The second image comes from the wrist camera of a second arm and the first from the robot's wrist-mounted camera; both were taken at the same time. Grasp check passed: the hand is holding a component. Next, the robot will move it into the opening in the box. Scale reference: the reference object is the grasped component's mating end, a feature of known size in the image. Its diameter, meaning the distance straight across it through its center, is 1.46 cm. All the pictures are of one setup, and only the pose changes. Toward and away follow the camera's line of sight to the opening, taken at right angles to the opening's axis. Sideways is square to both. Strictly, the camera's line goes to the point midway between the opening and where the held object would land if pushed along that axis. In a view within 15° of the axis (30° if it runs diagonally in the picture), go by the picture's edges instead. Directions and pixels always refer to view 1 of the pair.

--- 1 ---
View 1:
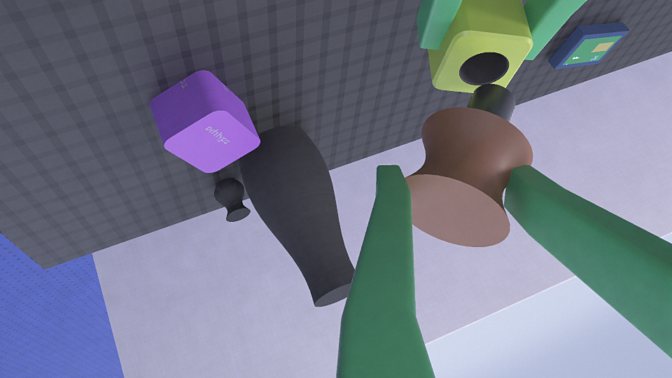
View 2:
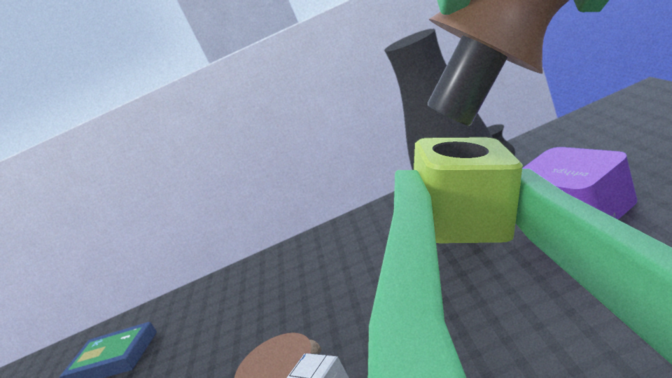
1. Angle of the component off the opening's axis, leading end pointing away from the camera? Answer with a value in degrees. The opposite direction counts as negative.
+10

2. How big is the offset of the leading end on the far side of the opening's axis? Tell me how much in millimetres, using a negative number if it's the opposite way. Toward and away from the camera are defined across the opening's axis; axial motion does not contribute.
+4.7

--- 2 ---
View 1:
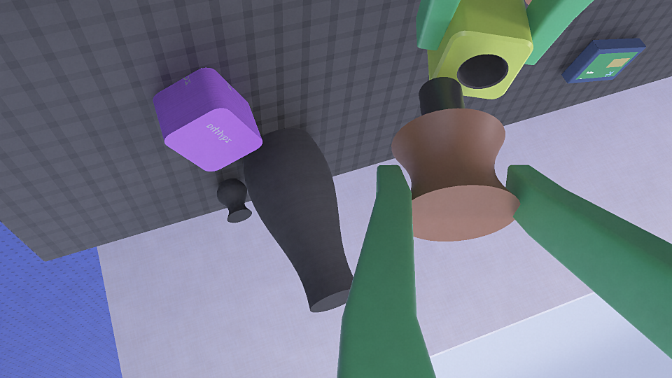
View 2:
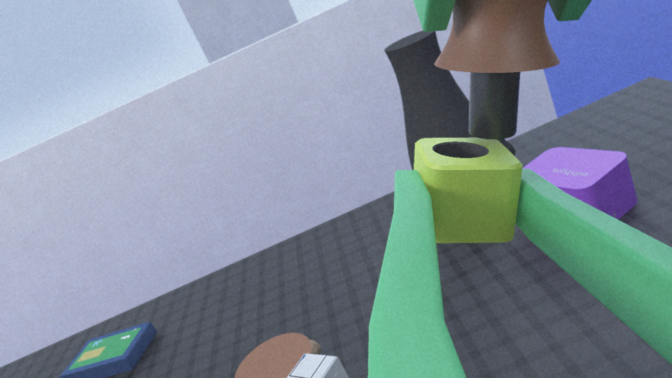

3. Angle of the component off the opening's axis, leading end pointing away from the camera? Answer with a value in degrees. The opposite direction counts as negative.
-1

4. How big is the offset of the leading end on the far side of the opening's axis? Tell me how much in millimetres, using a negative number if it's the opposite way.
+3.3

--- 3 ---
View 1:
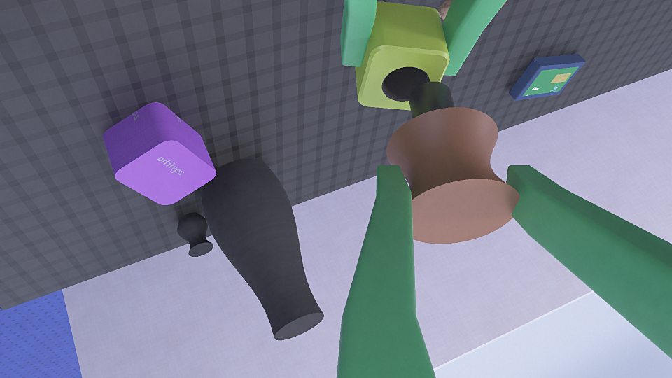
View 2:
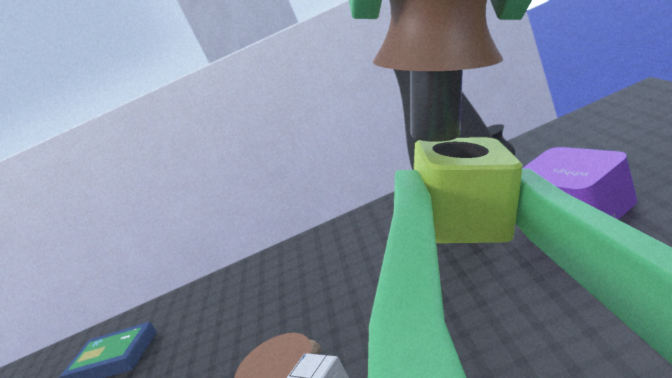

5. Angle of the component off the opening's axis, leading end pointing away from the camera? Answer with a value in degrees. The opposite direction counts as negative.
-1

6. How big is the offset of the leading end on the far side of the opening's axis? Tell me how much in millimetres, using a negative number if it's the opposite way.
+2.9

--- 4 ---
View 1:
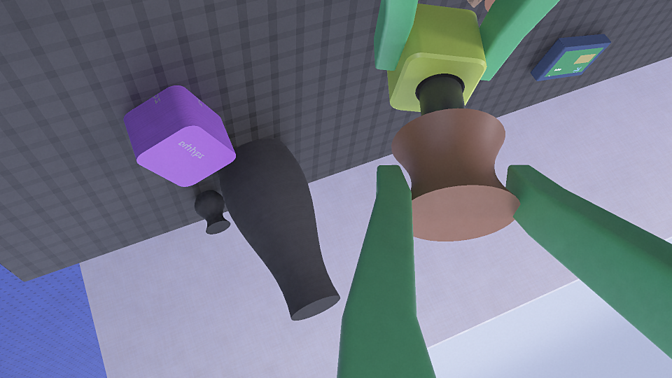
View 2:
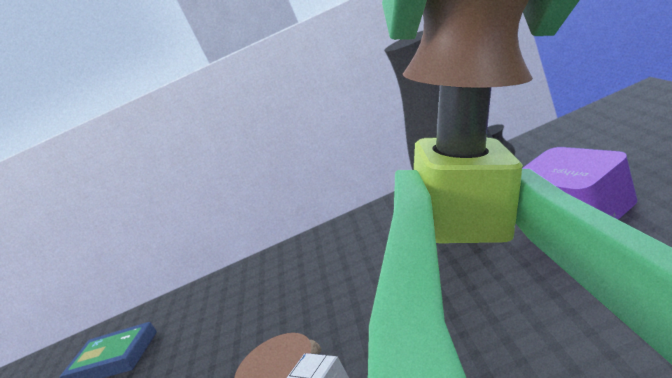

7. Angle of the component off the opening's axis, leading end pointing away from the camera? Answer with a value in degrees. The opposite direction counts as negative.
0

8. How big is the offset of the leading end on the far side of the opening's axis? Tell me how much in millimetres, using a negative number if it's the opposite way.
0.0

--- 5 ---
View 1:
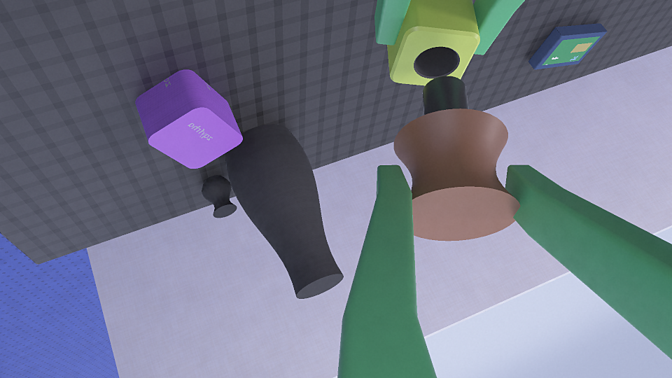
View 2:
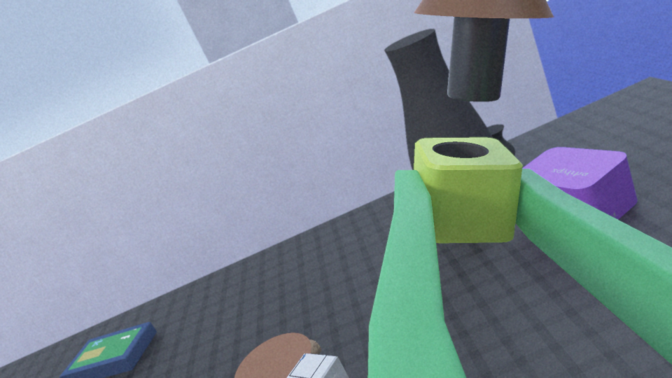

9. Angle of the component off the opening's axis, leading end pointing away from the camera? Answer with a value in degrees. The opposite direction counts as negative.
-1

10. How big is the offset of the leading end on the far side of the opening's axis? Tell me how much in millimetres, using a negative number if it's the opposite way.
-5.4
